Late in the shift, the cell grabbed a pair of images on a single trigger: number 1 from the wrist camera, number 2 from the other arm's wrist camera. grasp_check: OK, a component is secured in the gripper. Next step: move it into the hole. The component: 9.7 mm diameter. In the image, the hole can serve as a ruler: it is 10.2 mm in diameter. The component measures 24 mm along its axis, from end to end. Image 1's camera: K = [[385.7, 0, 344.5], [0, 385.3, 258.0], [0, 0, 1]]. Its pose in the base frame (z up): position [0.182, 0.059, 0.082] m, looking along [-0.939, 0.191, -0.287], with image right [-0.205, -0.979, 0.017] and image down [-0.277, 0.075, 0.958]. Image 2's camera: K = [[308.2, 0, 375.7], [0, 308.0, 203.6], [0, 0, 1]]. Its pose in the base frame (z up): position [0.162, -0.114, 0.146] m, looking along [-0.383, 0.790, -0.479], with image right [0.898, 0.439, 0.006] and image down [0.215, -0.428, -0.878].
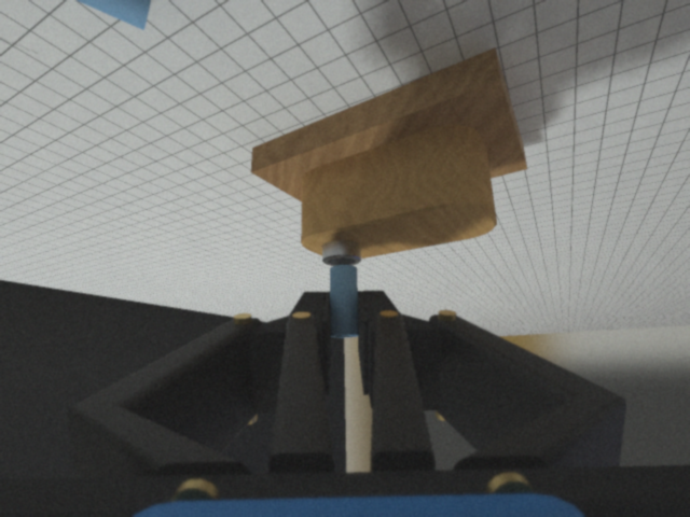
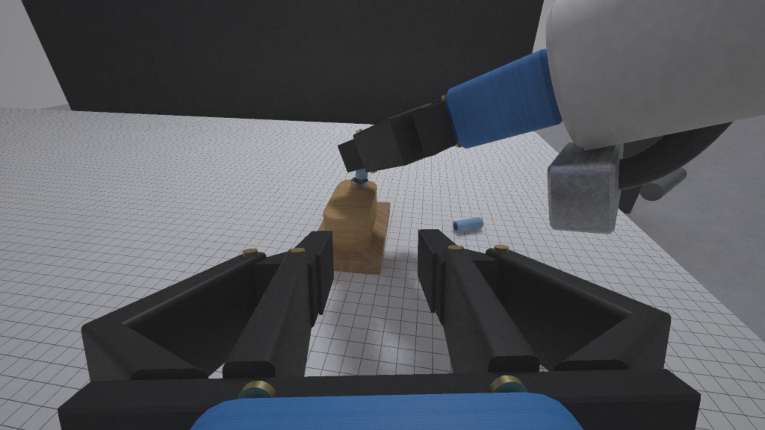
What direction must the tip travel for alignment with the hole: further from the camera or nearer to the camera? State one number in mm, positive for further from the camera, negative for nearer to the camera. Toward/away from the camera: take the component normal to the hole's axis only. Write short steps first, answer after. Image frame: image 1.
Image 1: tip at (343, 268), hole at (341, 261)
Image 2: tip at (361, 176), hole at (359, 179)
Let g be the gap along the axis, d the offset away from image 1's camera, and s the offset to the right in image 1
s ≈ 0.5 mm
In image 1 it looks 2.5 mm out along the axis: 0.96 g + 0.28 d = 2.5
In image 2 it looks 1.8 mm across the axis (right is positive): -0.75 d - 0.66 s = 1.8
Solving: g = 3.4 mm, d = -2.8 mm
Answer: 2.8
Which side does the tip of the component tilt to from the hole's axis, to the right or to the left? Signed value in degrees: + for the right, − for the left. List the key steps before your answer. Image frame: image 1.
Tip at (343, 268)
20 mm back along its center line: (344, 325)
If it were straight, that would be at (344, 325)
The difference has a component of 0.0 px to the right
At about 2.94 px/mm, that's 0.0 / 2.94 = 0.0 mm
Its rear end leans asin(0.0 / 20) = 0° that way
Answer: 0
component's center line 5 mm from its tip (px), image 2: (361, 171)
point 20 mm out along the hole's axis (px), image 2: (359, 156)
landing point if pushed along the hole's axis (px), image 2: (361, 180)
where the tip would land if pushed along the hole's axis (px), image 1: (343, 259)
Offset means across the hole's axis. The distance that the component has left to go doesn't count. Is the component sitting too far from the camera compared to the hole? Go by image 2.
No
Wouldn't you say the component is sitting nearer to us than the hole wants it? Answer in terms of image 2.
Yes
